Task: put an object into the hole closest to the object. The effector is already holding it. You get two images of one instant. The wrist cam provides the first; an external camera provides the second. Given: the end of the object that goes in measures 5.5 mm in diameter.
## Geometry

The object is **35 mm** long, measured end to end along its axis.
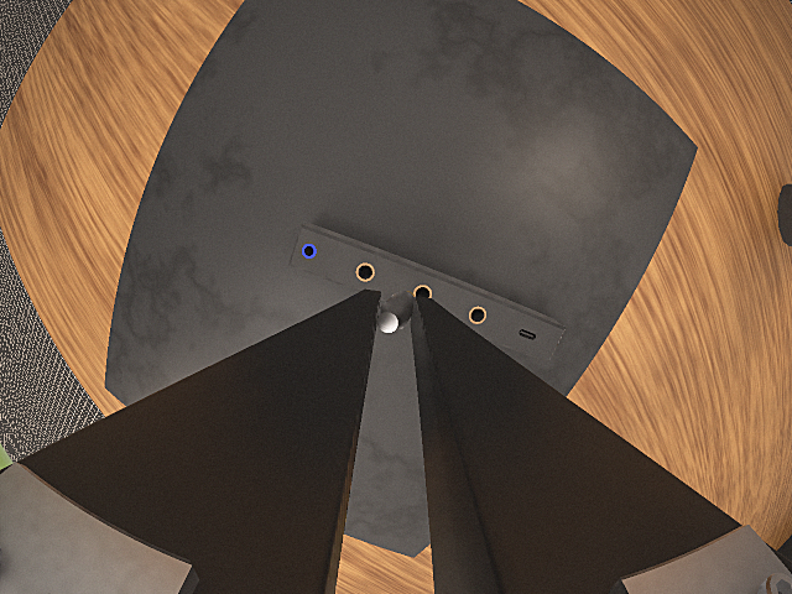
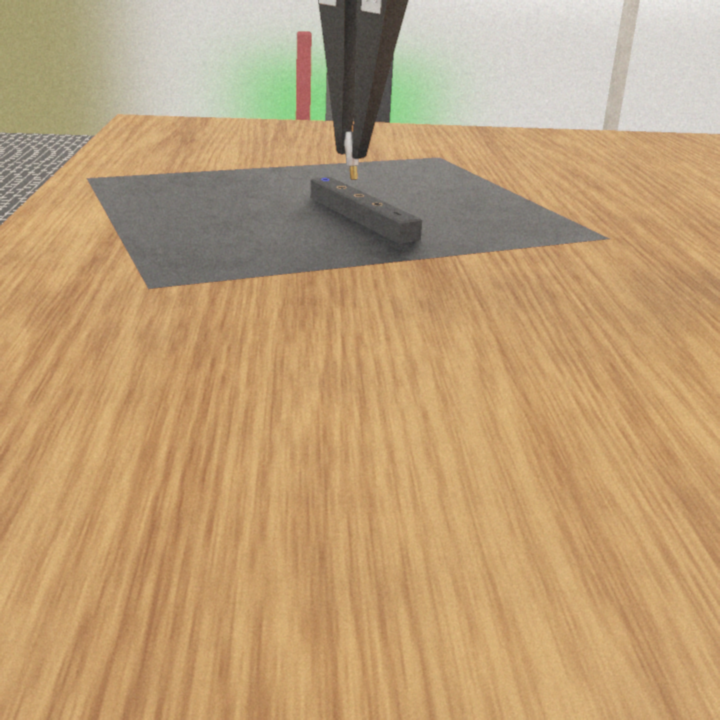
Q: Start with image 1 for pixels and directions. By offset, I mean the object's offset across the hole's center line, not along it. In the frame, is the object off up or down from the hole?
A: up
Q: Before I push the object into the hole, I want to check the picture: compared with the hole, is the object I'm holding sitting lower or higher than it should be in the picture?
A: higher
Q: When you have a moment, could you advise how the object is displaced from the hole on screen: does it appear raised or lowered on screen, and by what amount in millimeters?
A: Raised, 1.0 mm
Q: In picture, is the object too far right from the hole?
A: No
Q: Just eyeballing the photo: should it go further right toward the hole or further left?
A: It should go further right.
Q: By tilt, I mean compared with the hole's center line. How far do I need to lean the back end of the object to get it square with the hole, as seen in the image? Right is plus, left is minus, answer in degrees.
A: 10°
